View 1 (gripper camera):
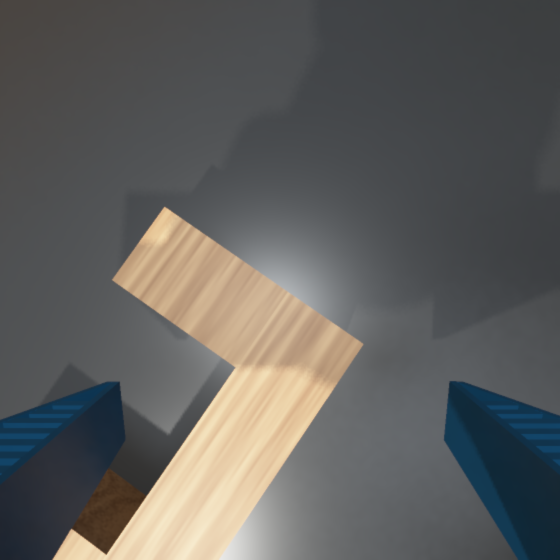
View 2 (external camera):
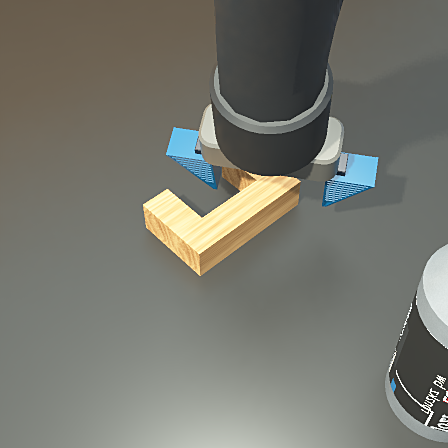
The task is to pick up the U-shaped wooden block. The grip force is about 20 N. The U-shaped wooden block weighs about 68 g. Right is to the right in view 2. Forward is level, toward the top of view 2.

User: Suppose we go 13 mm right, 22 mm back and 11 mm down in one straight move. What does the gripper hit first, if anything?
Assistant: The U-shaped wooden block
